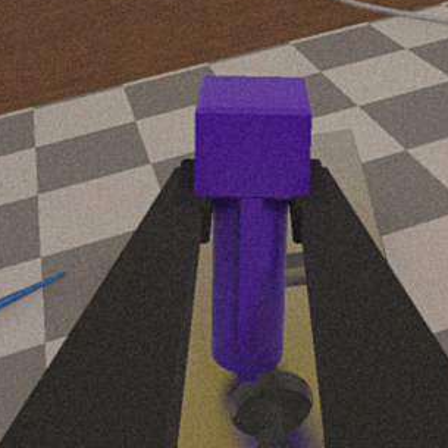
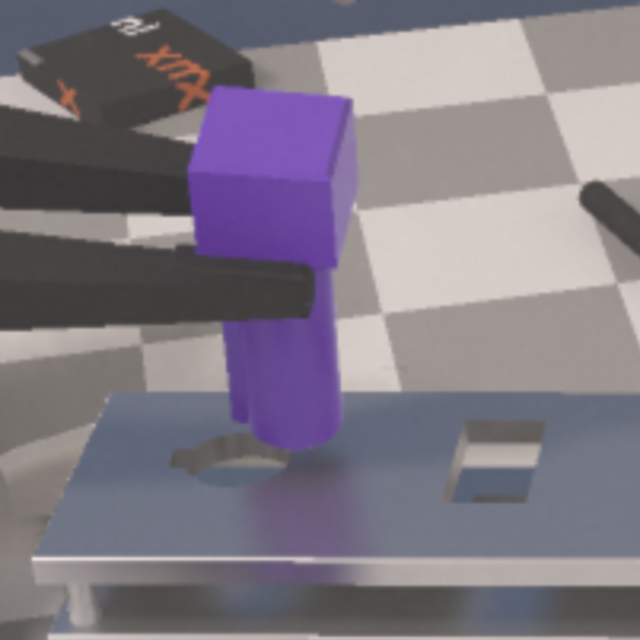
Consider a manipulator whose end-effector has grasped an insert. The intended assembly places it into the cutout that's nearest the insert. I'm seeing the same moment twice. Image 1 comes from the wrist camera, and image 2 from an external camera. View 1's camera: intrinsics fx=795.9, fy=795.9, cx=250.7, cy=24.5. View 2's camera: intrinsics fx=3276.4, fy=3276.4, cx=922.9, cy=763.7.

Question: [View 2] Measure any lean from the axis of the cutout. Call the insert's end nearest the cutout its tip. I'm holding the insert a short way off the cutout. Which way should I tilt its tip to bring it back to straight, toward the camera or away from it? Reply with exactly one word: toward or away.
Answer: toward

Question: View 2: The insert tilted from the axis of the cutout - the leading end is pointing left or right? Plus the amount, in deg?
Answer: 3° left

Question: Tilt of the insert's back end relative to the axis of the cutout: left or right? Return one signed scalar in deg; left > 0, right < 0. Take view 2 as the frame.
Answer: -3

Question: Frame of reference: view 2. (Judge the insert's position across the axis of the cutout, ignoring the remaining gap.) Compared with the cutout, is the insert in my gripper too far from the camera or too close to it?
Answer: It's too far from the camera.

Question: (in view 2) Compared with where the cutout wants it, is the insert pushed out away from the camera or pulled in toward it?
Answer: Pushed out

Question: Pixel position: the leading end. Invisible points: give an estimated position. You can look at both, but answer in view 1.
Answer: (247, 353)

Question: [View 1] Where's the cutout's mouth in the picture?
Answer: (270, 402)

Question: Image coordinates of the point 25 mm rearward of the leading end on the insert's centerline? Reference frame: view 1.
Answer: (249, 254)

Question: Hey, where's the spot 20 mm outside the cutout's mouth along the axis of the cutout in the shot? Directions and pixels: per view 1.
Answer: (256, 327)

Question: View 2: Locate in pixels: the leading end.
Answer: (296, 422)

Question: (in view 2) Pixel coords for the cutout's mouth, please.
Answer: (238, 459)

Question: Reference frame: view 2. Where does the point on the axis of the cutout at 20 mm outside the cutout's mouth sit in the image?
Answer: (222, 359)

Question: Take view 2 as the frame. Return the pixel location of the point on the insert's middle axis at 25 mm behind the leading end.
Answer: (286, 312)

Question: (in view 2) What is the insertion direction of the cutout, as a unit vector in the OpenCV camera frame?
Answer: [0.02, 0.81, 0.59]

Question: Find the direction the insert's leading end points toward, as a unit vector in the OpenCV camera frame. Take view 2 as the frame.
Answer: [-0.07, 0.69, 0.72]

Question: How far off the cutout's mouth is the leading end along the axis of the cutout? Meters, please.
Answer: 0.0049 m

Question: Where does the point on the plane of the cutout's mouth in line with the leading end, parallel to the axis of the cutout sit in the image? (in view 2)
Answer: (299, 446)

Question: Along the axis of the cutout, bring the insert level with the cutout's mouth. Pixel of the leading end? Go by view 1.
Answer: (250, 370)

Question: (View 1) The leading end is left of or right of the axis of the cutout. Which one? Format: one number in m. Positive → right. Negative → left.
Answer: -0.0031
